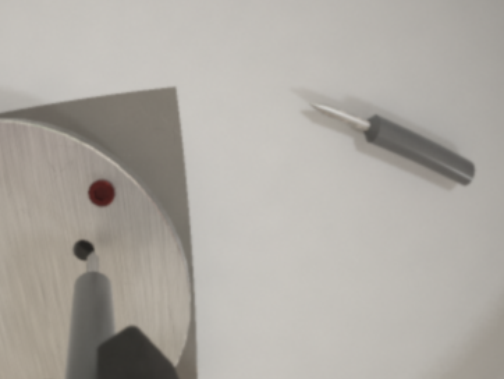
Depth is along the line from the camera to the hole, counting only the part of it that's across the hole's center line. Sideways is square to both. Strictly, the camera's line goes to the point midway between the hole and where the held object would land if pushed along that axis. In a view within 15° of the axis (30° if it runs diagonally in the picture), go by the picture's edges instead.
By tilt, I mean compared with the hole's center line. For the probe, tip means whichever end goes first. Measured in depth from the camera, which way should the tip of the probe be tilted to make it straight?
Toward the camera
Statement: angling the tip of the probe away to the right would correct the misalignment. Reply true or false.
true
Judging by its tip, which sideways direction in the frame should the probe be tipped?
Right
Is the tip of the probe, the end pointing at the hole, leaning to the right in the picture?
No
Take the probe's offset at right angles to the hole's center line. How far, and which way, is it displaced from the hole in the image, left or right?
2.4 mm right
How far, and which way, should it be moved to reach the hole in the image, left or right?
2.4 mm left
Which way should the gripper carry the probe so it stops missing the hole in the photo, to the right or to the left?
It should carry it to the left.
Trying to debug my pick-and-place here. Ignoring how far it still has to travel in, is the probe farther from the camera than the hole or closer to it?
Closer
